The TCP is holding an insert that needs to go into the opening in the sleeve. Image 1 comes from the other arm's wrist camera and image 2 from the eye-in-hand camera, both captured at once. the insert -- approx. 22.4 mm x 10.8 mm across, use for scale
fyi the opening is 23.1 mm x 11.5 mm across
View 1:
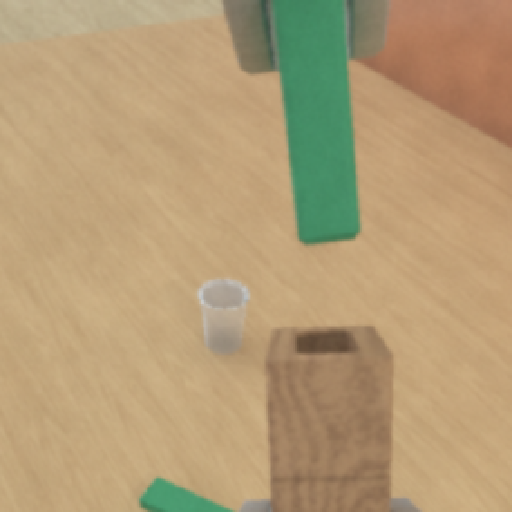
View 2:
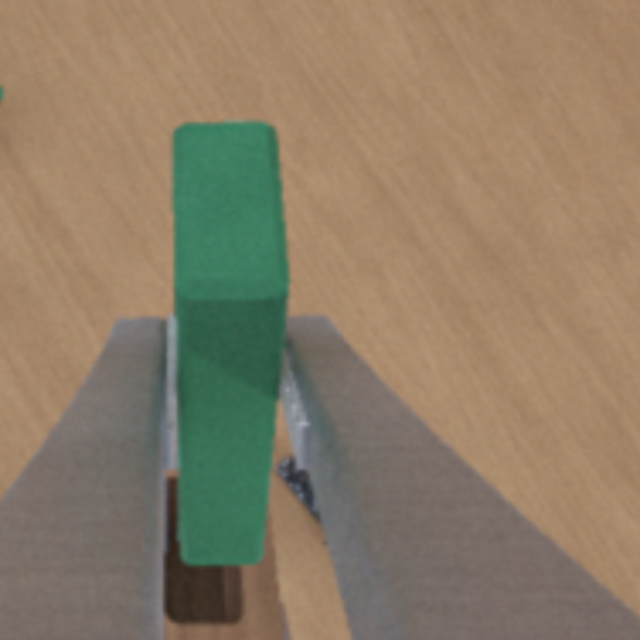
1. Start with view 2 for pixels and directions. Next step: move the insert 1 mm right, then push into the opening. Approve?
Not yet. That move goes the wrong way. Tilt the insert's tail end 5° right, pivoting on its tip. Move the insert 1 mm left. Then slide it straight in.
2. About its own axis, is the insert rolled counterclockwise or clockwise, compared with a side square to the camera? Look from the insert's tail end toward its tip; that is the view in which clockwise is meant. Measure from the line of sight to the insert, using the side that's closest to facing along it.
counterclockwise
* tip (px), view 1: [328, 239]
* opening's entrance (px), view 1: [325, 341]
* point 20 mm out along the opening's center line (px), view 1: [324, 232]
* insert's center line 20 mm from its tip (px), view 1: [317, 120]
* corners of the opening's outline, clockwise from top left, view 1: [295, 331], [350, 329], [360, 352], [295, 354]
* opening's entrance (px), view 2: [200, 547]
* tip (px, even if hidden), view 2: [218, 490]
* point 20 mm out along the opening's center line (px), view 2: [213, 482]
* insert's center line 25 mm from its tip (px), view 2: [222, 393]
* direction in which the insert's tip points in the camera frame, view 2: [0.06, 0.64, 0.77]
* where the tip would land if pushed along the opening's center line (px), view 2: [206, 550]
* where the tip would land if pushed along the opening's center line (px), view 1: [329, 341]
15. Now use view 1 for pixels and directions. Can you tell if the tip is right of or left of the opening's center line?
right
